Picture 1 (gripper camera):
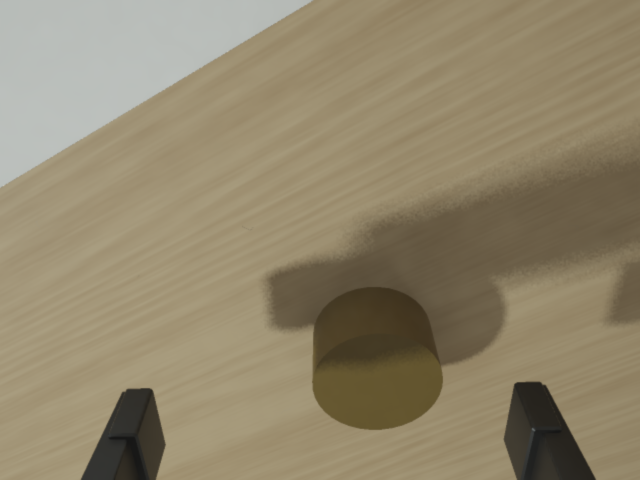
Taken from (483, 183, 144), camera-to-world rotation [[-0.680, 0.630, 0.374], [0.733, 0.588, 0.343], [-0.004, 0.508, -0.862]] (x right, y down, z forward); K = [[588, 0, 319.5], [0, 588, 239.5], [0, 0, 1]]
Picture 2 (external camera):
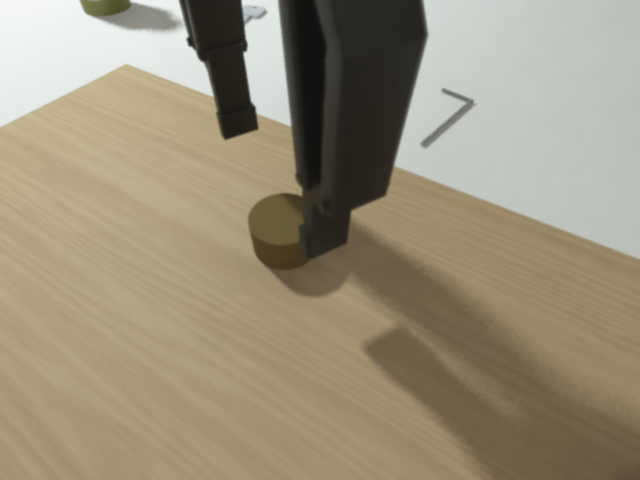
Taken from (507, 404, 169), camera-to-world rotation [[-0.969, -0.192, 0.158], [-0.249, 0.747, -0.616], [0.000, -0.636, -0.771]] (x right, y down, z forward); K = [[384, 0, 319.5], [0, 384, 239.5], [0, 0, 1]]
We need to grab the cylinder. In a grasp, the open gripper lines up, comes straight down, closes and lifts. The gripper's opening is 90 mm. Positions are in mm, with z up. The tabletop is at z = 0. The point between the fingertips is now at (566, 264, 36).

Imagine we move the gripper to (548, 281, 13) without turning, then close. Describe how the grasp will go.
It's held firmly, and lifts cleanly.
